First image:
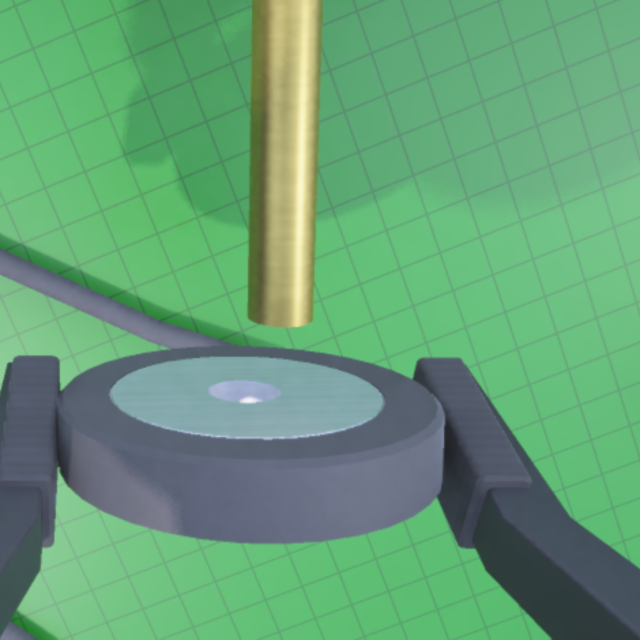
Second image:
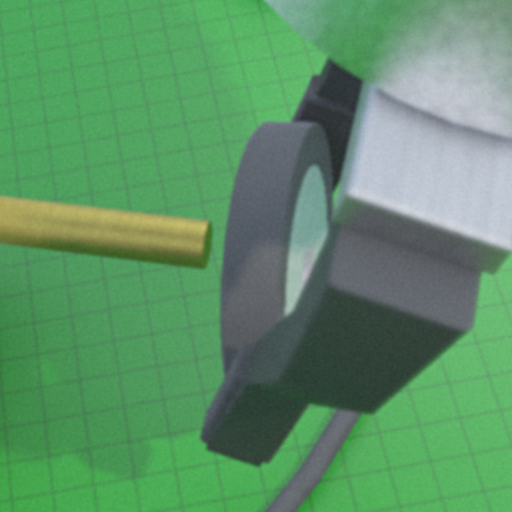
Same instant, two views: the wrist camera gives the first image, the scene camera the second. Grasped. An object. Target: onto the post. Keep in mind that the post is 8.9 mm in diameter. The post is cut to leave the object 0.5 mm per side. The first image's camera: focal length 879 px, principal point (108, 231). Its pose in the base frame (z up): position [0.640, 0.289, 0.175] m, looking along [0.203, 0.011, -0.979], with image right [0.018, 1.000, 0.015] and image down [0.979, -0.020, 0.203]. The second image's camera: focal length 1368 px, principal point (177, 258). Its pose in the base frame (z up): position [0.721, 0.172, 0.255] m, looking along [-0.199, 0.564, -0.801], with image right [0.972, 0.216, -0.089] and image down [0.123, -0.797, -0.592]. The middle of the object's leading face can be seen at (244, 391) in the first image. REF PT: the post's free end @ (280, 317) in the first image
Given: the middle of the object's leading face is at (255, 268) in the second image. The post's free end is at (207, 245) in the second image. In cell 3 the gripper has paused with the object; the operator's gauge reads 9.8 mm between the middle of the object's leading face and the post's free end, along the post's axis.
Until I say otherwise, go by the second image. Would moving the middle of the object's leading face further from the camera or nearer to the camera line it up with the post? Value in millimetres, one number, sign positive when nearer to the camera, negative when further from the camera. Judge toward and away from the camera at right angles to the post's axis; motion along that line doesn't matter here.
-4.7
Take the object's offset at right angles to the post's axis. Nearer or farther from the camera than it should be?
nearer
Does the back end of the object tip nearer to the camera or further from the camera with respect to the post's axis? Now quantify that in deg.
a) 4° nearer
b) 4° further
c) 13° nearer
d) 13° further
a
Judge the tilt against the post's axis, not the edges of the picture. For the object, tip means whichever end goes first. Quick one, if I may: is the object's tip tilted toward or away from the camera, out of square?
Away
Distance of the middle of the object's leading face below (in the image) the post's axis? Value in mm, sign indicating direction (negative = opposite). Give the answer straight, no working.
3.0
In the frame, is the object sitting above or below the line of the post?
Below
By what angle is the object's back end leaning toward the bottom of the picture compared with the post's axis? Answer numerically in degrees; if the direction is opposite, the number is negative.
-3
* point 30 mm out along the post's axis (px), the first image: (275, 516)
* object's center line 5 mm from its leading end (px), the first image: (244, 426)
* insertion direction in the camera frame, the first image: [-0.02, -0.98, -0.20]
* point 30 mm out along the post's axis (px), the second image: (374, 265)
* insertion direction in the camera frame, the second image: [-0.97, -0.12, 0.20]
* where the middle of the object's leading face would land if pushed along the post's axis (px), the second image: (200, 261)
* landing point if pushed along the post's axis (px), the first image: (245, 322)
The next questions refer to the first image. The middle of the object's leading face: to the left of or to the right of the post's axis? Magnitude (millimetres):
left, 4.7 mm
